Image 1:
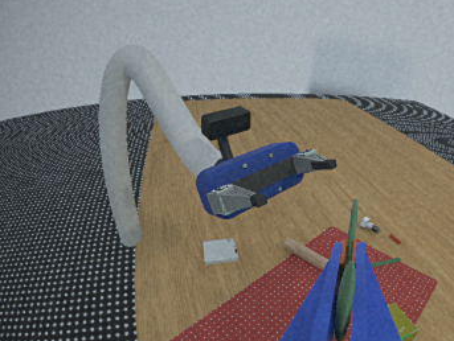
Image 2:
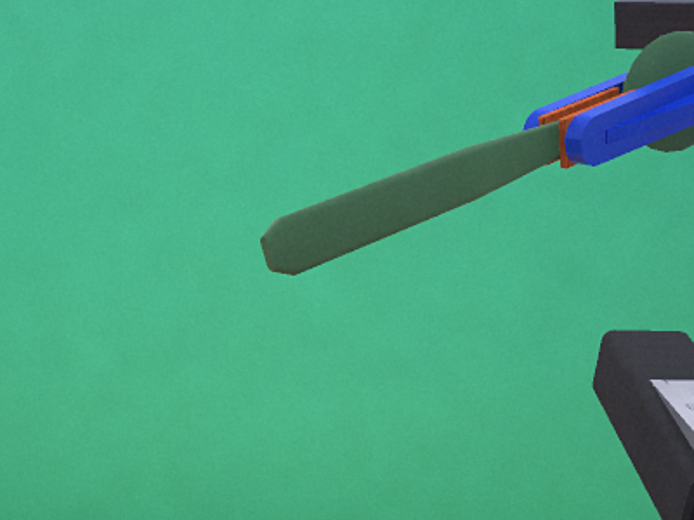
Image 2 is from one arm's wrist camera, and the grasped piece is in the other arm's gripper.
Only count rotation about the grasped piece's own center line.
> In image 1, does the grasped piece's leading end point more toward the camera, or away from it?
away

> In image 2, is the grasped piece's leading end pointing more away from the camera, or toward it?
toward

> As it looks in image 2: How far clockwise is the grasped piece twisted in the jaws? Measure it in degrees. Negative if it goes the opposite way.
-13

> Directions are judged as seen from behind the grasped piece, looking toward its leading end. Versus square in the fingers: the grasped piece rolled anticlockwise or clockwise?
clockwise

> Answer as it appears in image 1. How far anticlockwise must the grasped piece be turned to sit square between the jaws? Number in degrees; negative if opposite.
13
